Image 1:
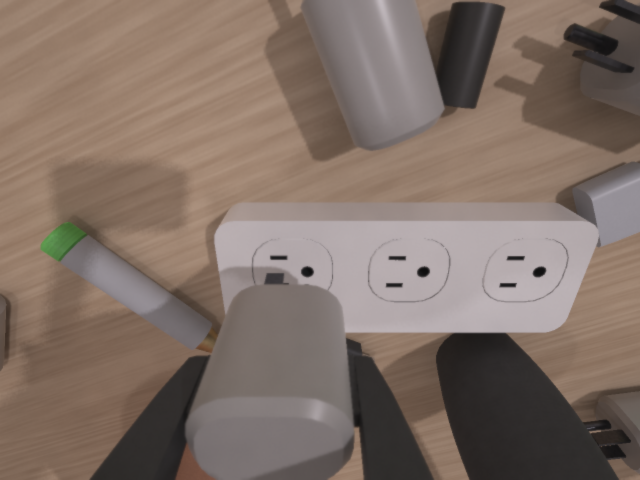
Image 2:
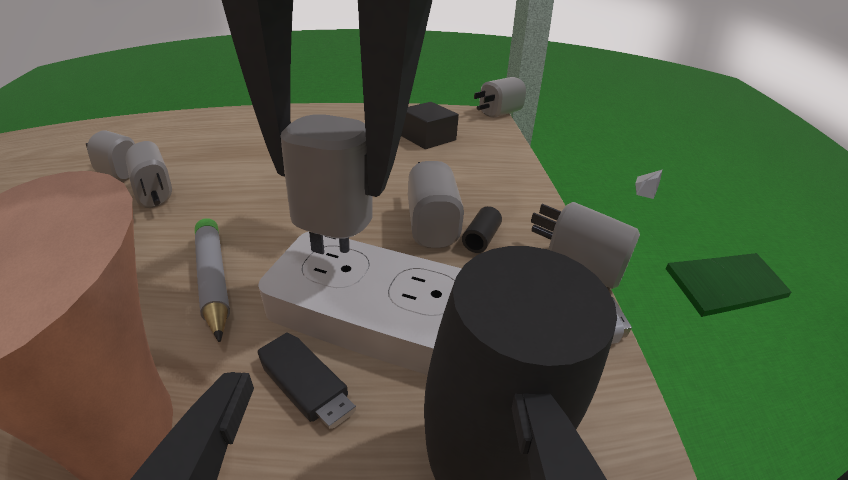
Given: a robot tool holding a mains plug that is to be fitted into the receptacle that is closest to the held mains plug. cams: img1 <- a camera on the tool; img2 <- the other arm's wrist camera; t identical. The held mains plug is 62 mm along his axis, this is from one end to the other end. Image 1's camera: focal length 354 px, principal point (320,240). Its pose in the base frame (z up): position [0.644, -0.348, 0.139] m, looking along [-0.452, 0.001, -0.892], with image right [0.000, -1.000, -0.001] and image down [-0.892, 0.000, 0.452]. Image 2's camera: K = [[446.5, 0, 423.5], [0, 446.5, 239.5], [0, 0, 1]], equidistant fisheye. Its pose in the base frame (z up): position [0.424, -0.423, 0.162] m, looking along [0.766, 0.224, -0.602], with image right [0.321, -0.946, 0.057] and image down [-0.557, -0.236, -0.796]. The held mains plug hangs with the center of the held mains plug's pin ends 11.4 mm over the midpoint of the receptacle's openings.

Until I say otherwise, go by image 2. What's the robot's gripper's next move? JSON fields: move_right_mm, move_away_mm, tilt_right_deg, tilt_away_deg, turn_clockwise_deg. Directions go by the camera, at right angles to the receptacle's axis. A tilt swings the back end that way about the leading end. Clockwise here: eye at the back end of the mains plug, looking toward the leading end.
{"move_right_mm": 0.0, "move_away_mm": 0.2, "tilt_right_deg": 0, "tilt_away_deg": 0, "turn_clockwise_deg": 0}

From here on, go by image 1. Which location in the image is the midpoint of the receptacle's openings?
(292,271)

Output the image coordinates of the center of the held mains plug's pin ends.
(290,288)

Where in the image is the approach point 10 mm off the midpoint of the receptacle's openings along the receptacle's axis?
(290,286)

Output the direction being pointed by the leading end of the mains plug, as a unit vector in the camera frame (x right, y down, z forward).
[0.00, -0.45, 0.89]

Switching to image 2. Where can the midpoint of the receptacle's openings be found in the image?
(335,265)

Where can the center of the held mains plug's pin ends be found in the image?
(333,247)

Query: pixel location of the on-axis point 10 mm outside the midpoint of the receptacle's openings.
(334,249)

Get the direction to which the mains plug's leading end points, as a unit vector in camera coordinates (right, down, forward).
[-0.06, 0.80, 0.60]

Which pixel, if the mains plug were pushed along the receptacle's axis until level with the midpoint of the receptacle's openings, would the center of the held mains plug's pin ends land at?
(335,265)

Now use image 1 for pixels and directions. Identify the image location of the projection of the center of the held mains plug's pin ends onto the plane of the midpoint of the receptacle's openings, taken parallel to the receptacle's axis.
(292,272)
